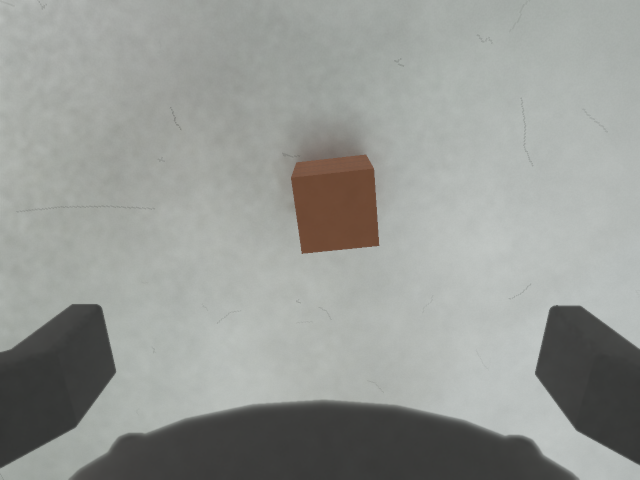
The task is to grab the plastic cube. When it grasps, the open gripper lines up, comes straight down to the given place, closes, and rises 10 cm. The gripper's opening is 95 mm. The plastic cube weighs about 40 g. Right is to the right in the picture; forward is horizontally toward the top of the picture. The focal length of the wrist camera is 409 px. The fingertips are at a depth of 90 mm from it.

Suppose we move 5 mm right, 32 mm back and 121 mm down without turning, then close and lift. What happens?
The fingers miss it, and close on air.

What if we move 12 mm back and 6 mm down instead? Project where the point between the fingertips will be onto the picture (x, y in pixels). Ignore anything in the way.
[324, 367]

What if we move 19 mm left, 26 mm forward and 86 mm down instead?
[276, 155]

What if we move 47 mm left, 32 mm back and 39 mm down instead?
[184, 352]
